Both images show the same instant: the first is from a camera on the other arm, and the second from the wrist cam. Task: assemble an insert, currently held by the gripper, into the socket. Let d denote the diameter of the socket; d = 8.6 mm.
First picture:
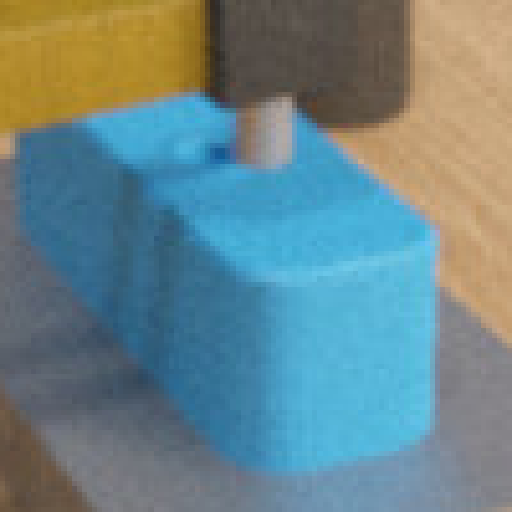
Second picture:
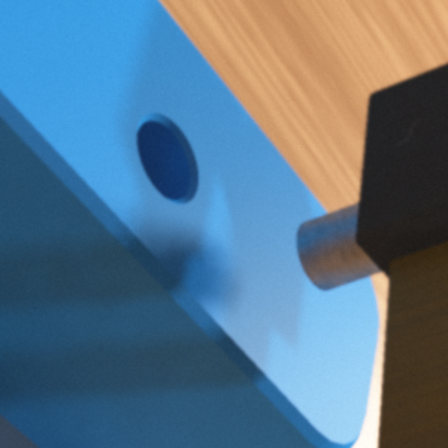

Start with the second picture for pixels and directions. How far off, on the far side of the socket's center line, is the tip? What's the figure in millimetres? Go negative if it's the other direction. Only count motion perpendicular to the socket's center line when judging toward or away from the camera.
10.1
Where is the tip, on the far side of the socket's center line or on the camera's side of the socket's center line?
Far side
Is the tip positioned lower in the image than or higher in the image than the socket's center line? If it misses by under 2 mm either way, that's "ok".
Lower
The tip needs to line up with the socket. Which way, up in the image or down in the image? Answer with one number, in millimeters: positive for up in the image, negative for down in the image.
15.0
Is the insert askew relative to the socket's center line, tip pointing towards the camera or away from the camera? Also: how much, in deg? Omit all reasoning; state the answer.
0 degrees
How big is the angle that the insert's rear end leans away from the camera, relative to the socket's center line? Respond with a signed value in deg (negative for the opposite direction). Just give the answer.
0
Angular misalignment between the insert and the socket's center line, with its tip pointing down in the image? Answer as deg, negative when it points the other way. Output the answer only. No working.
0
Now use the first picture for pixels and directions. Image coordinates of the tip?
[262, 156]
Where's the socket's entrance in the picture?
[209, 151]
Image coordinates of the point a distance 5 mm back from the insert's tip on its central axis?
[261, 122]
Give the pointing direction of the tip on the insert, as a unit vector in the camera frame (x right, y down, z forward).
[-0.04, 0.89, 0.46]
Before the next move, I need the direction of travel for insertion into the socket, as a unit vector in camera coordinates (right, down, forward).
[-0.04, 0.89, 0.46]
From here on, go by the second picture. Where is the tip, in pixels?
[316, 256]
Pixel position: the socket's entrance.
[168, 158]
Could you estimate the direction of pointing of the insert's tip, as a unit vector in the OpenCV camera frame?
[-0.89, 0.31, 0.34]
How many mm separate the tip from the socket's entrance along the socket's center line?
6.4 mm
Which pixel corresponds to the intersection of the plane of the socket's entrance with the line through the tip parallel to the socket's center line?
[267, 273]
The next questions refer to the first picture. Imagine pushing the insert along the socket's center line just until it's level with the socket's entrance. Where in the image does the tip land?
[262, 200]
